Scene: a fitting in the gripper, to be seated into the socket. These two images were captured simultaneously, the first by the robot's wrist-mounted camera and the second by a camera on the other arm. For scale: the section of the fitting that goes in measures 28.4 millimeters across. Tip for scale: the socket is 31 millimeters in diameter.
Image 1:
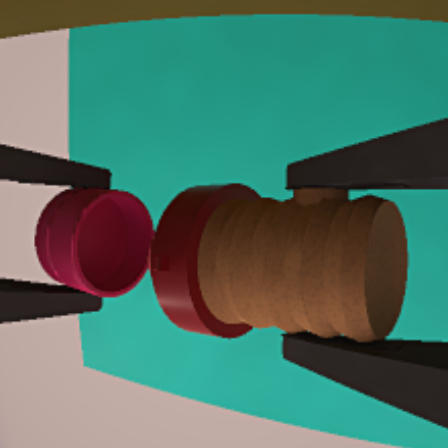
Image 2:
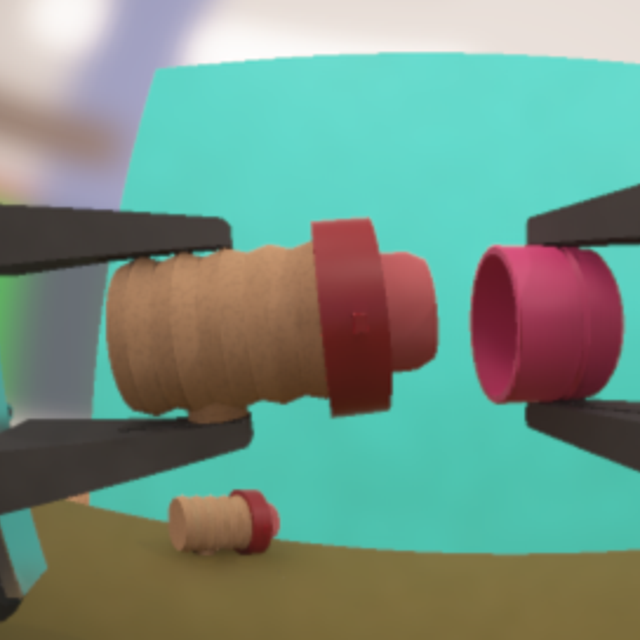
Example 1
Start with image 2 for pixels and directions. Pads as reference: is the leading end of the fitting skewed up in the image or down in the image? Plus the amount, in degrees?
0.0 degrees
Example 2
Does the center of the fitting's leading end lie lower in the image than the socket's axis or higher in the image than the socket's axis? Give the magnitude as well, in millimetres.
Higher, 3.8 mm
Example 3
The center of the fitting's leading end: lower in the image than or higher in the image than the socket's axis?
Higher
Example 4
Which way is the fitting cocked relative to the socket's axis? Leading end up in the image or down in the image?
Up
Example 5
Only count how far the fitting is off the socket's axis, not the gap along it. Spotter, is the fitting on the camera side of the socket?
No
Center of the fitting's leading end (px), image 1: [174, 257]
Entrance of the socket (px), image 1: [116, 244]
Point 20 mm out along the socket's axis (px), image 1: [160, 253]
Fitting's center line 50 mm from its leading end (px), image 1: [312, 265]
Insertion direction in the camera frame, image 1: [-0.79, -0.11, 0.60]
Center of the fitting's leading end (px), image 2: [426, 309]
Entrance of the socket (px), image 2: [491, 324]
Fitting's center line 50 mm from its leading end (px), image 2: [216, 330]
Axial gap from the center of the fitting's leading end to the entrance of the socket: 11.1 mm
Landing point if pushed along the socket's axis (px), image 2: [471, 308]
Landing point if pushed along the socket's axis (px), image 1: [151, 252]
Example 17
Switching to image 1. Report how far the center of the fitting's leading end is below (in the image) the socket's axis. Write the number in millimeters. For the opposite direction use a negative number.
0.4
